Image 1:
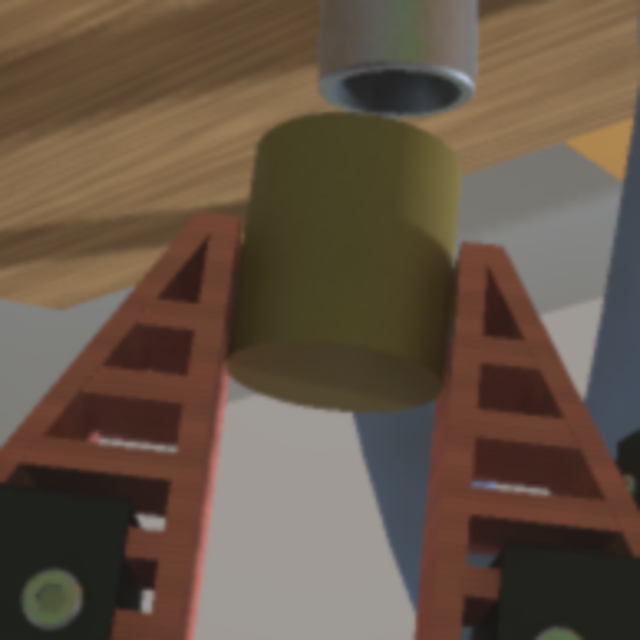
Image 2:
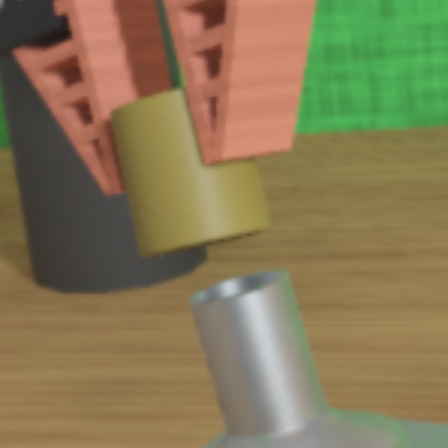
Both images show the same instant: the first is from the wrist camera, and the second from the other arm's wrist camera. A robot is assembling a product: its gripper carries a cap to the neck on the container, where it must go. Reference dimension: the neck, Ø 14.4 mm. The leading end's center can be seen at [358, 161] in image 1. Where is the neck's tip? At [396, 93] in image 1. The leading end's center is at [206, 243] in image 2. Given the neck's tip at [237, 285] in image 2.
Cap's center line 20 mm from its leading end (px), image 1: [334, 369]
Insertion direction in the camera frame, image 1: [0.03, -0.98, 0.18]
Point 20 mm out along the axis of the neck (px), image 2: [197, 147]
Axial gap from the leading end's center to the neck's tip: 7 mm
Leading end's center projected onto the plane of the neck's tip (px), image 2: [219, 288]
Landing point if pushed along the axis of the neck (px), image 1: [360, 93]

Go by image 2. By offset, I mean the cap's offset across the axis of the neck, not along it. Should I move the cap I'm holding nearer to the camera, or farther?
I should move it nearer.

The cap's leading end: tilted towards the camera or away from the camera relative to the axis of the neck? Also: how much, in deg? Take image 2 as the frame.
Towards, 10°

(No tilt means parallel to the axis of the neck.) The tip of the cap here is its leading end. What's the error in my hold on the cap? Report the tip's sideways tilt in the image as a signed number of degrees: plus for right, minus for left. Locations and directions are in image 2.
-4°
